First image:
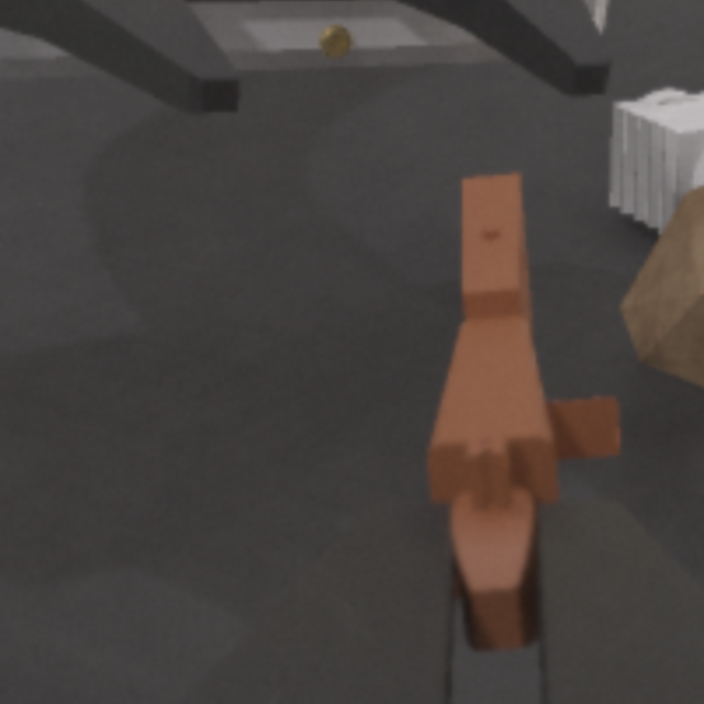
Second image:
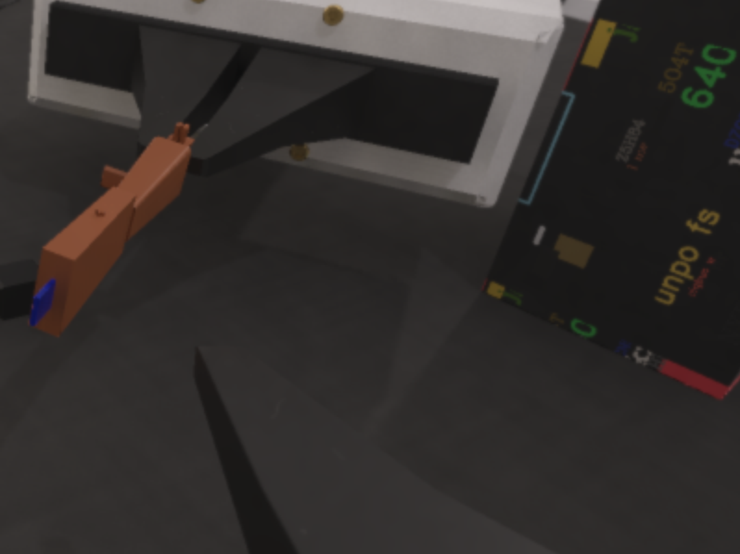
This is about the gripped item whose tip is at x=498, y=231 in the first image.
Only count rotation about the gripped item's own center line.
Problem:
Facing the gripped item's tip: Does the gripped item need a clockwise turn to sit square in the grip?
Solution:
no
